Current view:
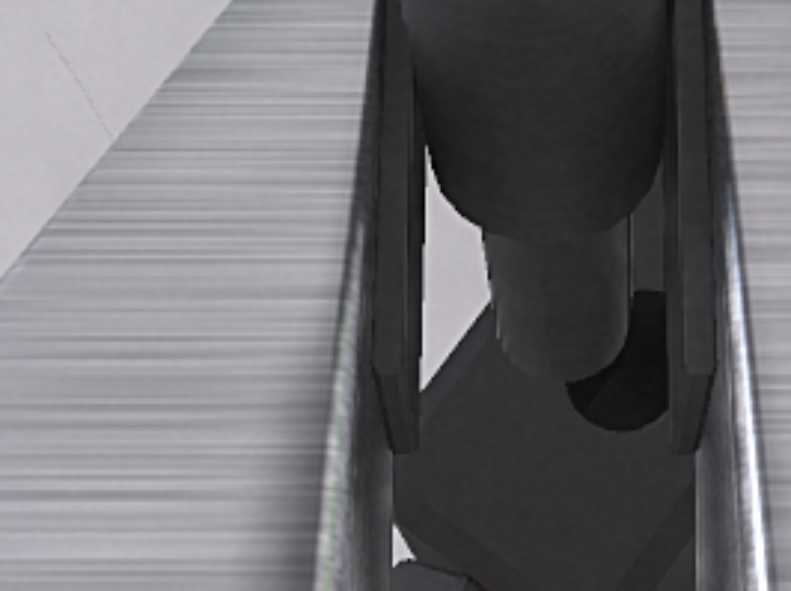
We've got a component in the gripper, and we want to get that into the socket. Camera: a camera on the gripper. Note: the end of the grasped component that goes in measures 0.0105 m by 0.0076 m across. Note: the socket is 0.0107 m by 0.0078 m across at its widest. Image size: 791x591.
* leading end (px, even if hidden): (566, 302)
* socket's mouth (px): (632, 358)
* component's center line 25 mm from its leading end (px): (544, 73)
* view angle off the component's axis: 26°
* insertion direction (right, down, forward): [0.05, 0.39, 0.92]
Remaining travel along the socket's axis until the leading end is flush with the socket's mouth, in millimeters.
Unclear when looking along the axis: roughly 21 to 37 mm. A side view would settle it.
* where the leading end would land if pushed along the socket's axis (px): (581, 411)
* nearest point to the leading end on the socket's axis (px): (627, 240)
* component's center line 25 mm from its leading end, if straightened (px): (545, 155)
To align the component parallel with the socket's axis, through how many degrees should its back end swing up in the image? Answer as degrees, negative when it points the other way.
-10
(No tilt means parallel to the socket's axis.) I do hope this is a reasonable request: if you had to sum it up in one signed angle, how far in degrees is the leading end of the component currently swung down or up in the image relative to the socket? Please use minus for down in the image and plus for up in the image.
-10°
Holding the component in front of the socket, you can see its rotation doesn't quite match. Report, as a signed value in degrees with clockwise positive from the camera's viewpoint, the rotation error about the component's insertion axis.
-29 degrees
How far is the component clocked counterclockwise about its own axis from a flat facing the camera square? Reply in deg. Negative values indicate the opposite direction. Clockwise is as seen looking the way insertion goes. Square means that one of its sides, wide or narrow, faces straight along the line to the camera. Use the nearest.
-12
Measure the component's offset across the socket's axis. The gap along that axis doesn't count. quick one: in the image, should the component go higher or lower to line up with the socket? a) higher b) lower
a
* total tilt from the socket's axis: 10°
